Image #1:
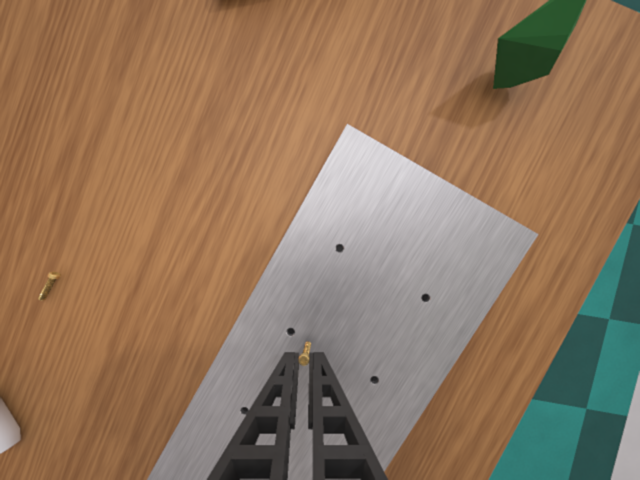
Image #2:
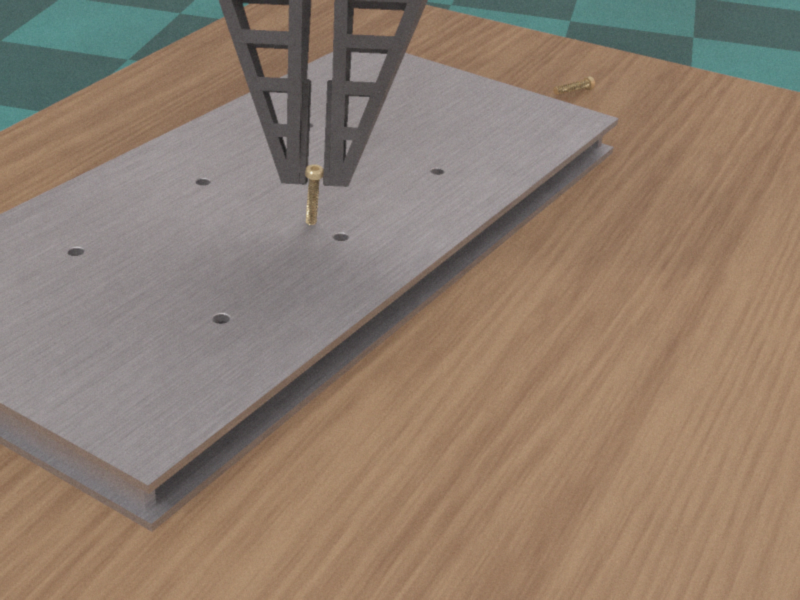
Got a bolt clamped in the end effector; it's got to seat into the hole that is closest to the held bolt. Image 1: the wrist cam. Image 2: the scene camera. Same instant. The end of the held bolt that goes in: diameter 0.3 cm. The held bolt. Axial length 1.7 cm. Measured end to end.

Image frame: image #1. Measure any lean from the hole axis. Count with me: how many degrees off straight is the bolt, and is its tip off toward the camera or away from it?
3 degrees, away from the camera.
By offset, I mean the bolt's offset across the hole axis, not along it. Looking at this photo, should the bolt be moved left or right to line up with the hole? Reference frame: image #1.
It should be moved left.
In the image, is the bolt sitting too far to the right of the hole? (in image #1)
Yes
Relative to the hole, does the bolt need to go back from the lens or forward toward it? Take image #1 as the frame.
Forward toward the lens, 3.9 mm.
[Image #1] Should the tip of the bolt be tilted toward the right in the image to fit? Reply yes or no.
no
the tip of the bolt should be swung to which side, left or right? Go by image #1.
left
